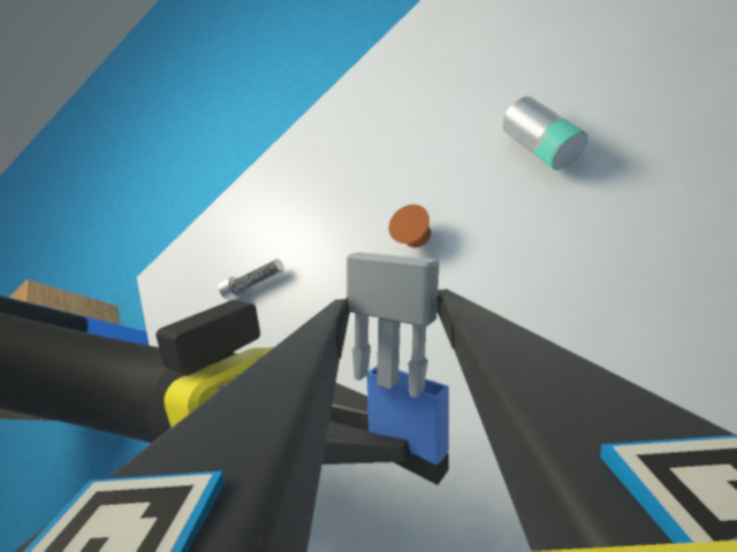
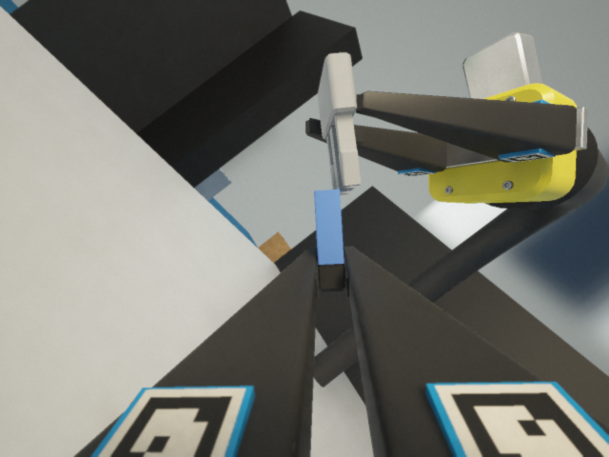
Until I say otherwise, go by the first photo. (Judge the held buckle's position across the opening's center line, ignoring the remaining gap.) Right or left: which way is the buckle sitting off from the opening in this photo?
left
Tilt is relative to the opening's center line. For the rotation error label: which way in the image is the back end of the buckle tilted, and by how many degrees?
Right, 3°
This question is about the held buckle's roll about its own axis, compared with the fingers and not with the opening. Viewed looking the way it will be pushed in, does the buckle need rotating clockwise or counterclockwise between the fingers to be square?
counterclockwise
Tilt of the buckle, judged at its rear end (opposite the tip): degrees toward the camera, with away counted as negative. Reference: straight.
-2°
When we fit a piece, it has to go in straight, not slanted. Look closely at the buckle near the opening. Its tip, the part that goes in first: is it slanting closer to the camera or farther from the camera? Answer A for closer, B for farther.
A
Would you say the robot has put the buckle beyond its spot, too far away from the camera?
No
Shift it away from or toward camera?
Away
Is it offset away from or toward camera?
Toward
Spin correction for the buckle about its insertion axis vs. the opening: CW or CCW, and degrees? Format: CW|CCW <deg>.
CW 8
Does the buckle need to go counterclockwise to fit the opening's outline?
No
